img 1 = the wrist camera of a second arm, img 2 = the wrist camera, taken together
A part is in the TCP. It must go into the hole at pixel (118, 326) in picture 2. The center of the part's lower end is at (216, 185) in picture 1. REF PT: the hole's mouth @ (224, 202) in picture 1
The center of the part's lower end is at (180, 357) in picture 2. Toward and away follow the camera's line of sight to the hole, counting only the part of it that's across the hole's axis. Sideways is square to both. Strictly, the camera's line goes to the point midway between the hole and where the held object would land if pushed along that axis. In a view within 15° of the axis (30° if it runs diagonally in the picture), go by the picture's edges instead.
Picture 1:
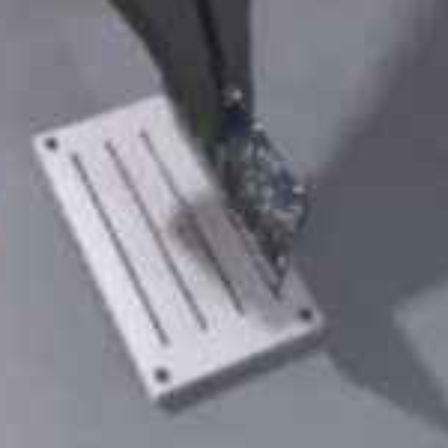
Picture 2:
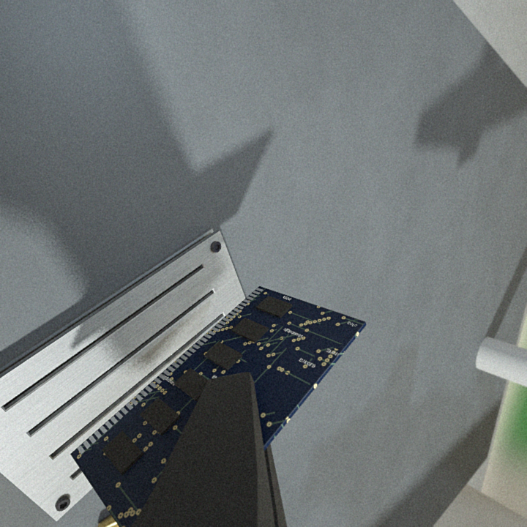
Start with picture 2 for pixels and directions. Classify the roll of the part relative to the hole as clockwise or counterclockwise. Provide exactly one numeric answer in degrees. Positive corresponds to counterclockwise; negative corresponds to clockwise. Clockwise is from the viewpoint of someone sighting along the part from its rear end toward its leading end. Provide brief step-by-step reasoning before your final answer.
Across its leading end, its midline runs from (77, 449) to (256, 290)
Matched to the hole, that would run from (76, 448) to (256, 291)
So it's rolled about 1° counterclockwise
Answer: +1
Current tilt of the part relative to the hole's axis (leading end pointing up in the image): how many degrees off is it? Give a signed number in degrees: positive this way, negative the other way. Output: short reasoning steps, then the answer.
Leading end at (180, 357)
50 mm back along its center line: (277, 420)
If it were straight, that would be at (275, 425)
The difference has a component of 5.0 px up in the image
At about 3.71 px/mm, that's 5.0 / 3.71 = 1.3 mm
Its rear end leans asin(1.3 / 50) = 1° that way, so its leading end points down in the image
Answer: -1
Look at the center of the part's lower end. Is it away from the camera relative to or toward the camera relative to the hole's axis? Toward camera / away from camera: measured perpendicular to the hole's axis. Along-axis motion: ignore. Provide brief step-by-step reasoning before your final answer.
Picture 2: leading end at (180, 357), hole at (118, 326)
Picture 1: leading end at (216, 185), hole at (224, 202)
Let g be the gap along the axis, d the offset away from picture 2's camera, and s the offset downward in picture 2
s ≈ -4.5 mm
In picture 2 it looks 24.5 mm out along the axis: 0.53 g + 0.85 d + 0.02 s = 24.5
In picture 1 it looks 5.6 mm out along the axis: 0.55 g - 0.65 d + 0.53 s = 5.6
Solving: g = 28.0 mm, d = 11.4 mm
Answer: Away
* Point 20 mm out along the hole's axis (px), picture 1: (228, 173)
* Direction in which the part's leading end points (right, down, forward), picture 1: [-0.04, 0.52, 0.85]
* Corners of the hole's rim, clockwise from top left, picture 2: (7, 403), (199, 266), (201, 270), (11, 406)
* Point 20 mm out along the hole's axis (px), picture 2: (141, 345)
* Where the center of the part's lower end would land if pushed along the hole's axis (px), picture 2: (144, 331)
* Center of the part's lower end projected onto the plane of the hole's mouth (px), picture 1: (211, 227)
